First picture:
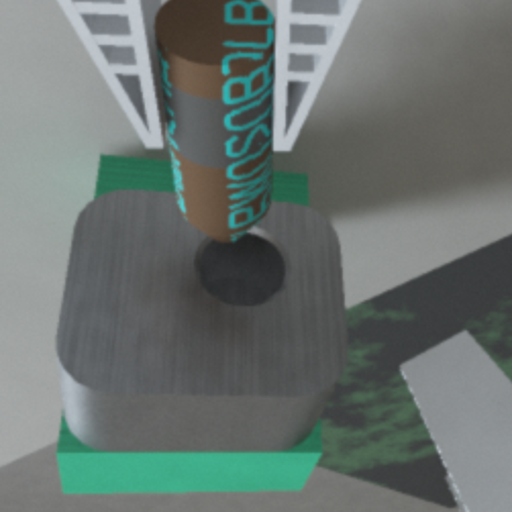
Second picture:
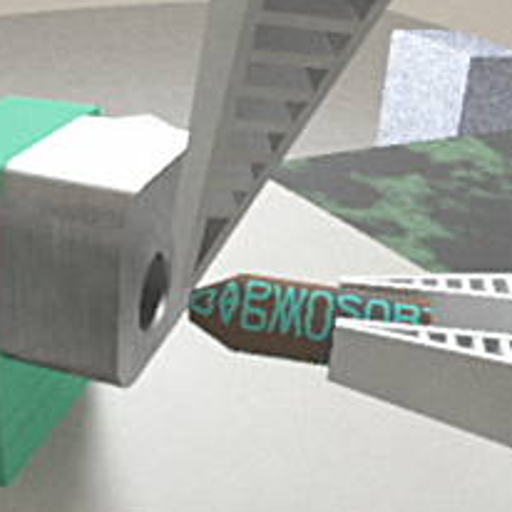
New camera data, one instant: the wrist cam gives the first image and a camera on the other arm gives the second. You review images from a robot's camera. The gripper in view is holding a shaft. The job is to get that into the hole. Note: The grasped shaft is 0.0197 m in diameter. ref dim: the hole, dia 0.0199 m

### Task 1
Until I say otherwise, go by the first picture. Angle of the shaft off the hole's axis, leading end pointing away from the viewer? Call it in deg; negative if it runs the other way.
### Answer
1
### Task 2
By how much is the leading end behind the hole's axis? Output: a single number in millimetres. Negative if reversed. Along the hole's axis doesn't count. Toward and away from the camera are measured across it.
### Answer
3.5
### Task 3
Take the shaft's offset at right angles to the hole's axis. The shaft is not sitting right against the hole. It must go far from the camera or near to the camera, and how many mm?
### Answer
Near to the camera, by 3.5 mm.
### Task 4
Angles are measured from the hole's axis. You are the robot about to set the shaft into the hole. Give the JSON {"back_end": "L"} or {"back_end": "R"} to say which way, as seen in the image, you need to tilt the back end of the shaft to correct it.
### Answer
{"back_end": "R"}
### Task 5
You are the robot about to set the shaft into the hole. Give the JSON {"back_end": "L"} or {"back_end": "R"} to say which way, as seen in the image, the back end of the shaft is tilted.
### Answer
{"back_end": "L"}
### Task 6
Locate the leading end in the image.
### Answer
(226, 228)
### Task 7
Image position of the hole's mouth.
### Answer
(243, 264)
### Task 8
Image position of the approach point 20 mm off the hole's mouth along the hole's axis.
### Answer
(255, 212)
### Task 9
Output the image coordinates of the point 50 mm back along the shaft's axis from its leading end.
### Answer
(217, 60)
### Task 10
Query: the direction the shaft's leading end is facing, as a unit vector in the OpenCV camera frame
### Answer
[-0.13, 0.59, 0.80]
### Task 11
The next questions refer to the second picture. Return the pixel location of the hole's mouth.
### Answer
(155, 292)
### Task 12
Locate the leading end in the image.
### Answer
(190, 305)
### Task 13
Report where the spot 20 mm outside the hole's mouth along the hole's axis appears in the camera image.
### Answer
(234, 309)
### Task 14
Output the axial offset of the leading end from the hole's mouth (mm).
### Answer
7.5 mm
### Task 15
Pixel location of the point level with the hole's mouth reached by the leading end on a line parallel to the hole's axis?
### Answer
(161, 298)
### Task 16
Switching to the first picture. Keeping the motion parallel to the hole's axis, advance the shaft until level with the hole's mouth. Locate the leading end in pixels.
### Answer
(222, 247)
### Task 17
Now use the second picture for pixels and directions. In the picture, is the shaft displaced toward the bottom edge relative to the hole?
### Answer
Yes
